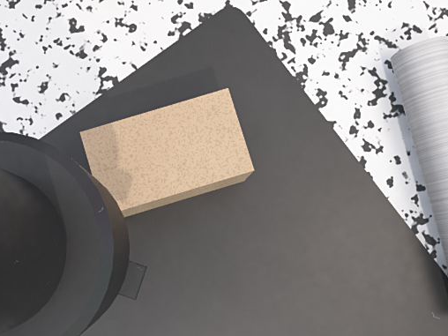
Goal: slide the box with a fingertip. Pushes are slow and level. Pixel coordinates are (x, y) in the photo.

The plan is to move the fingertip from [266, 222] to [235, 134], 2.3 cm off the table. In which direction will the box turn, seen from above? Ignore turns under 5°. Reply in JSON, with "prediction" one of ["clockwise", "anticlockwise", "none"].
{"prediction": "anticlockwise"}
